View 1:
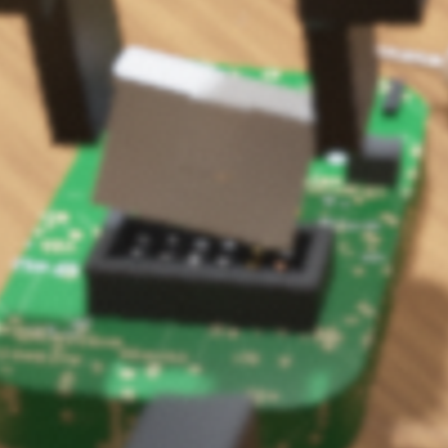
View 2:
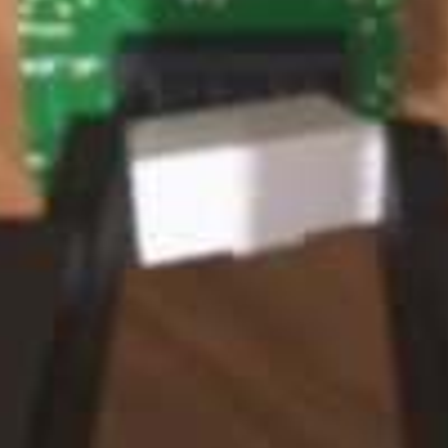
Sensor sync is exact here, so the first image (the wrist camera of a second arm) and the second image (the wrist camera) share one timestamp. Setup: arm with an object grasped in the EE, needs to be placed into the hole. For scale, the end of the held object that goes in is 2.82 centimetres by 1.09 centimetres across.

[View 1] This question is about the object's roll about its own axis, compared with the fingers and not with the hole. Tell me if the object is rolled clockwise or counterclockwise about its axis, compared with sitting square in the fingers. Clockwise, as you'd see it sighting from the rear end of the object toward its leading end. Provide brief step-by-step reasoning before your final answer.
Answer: Across its leading end, its midline runs from [96, 191] to [291, 237]
Square in the fingers, that would run from [99, 187] to [290, 241]
So it's rolled about 6° counterclockwise
So: counterclockwise
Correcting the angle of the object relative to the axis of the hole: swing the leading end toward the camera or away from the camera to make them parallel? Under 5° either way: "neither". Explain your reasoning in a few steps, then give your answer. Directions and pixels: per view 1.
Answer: If it were straight, the object would be seen about 56° from end-on
It's seen about 68° from end-on
Its rear end leans 68 - 56 = 12° away from the camera, so its leading end points toward the camera
So: away
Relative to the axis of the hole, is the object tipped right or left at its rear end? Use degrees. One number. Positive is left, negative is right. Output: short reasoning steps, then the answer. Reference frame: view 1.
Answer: Leading end at [195, 214]
20 mm back along its center line: [227, 87]
If it were straight, that would be at [191, 96]
The difference has a component of 36.3 px right
At about 7.35 px/mm, that's 36.3 / 7.35 = 4.9 mm
Its rear end leans asin(4.9 / 20) = 14° that way, so its leading end points left
So: -14
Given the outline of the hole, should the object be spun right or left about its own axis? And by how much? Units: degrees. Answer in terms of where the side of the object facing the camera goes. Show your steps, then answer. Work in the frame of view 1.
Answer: Across its leading end, its midline runs from [96, 191] to [291, 237]
Matched to the hole, that would run from [98, 189] to [291, 239]
So it's rolled about 3° right
So: 3° left
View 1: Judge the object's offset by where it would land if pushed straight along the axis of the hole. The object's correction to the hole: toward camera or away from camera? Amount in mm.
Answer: Away from camera, 1.8 mm.
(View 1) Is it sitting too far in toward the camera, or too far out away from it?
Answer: Too far in toward the camera
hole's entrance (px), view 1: [211, 244]
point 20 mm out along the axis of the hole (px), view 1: [208, 129]
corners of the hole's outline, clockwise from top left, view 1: [123, 213], [317, 230], [303, 276], [100, 259]
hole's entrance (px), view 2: [234, 110]
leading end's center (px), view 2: [224, 148]
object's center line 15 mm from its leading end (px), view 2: [253, 179]
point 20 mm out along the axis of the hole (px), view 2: [243, 186]
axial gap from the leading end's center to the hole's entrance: 6.6 mm
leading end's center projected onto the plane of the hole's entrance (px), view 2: [222, 124]
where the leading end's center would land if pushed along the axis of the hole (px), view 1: [196, 252]
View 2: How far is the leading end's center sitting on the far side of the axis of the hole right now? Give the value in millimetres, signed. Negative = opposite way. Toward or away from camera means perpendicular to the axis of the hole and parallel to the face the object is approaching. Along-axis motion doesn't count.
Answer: 2.1
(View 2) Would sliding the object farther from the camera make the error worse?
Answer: Yes
